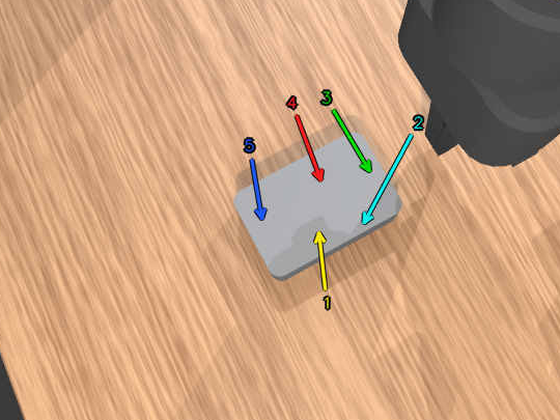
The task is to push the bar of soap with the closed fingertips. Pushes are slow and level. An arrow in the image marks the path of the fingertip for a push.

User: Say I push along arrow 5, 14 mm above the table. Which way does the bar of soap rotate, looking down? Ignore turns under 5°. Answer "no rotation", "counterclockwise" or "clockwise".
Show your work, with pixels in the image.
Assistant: The push goes from (251, 160) to (261, 218).
In the image, it goes mostly down.
The center of mass is at (317, 206).
The push's line passes left of the center of mass.
Pushing down, left of the center of mass, turns it counterclockwise.
Answer: counterclockwise
